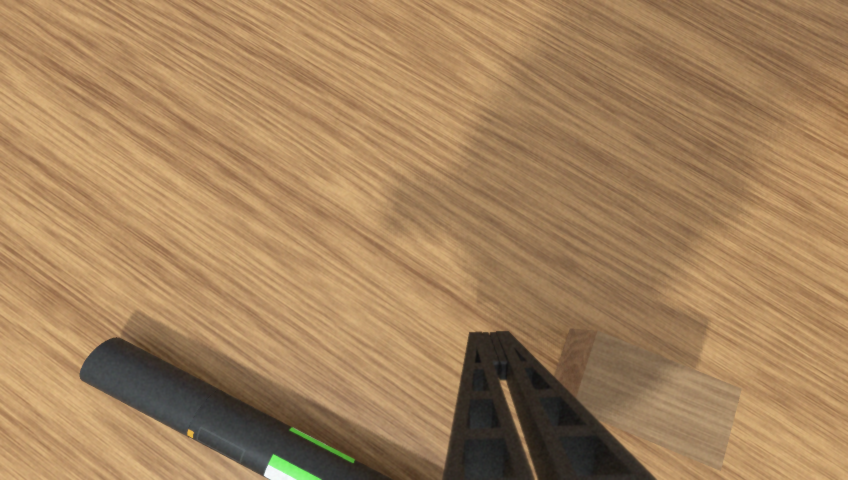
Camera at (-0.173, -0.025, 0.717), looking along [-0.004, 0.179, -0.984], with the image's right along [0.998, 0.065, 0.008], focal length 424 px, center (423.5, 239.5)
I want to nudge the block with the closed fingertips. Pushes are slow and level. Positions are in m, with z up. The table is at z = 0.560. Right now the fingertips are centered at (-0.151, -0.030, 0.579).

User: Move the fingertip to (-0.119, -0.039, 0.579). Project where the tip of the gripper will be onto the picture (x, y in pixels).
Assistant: (589, 374)

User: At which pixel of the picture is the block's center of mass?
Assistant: (636, 391)

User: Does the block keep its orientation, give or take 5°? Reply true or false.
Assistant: true

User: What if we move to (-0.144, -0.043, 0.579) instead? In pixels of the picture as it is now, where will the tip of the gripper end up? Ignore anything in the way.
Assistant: (509, 384)

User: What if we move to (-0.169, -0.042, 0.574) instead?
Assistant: (429, 373)

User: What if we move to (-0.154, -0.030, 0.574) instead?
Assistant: (477, 338)

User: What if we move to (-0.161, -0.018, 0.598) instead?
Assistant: (465, 295)
